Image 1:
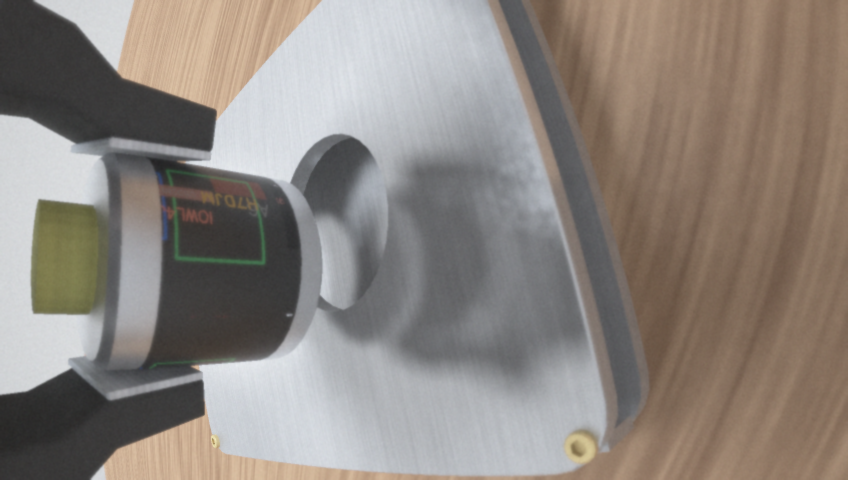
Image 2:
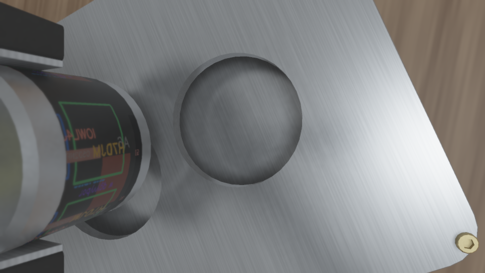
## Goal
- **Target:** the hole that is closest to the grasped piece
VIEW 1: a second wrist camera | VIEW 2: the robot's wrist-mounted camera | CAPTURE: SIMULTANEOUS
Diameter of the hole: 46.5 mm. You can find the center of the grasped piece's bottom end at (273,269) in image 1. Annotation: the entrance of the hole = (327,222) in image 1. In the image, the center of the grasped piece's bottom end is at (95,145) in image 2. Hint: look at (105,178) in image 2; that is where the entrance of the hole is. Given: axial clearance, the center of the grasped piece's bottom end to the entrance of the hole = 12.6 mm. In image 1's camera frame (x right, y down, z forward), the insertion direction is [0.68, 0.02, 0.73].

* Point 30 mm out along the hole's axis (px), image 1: (221,216)
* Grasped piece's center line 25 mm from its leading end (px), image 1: (182,265)
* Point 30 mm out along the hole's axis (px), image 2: (44,189)
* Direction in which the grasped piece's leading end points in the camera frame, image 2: [0.29, -0.05, 0.96]
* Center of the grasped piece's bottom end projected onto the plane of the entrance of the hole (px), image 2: (117,144)
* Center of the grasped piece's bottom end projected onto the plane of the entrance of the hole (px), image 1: (313,268)
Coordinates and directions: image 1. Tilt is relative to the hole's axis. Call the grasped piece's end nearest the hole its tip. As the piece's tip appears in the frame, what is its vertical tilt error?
Tip tilted down
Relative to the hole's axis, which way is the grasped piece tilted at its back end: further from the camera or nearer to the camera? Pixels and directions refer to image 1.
Nearer
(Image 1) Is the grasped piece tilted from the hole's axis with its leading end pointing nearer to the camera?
No
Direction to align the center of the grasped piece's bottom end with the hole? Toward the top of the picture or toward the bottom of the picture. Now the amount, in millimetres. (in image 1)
12.4 mm up
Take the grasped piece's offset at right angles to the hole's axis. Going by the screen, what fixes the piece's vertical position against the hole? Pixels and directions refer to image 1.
Bring it higher
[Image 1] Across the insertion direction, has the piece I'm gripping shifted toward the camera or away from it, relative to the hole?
It has shifted away from the camera.
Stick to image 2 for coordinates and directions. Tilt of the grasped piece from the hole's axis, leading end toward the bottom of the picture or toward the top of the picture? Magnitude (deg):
3° up
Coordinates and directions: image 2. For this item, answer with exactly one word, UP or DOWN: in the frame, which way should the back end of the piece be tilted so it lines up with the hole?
UP
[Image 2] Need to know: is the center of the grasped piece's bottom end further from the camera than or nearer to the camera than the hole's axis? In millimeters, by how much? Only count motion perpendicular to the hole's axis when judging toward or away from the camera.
6.4 mm nearer
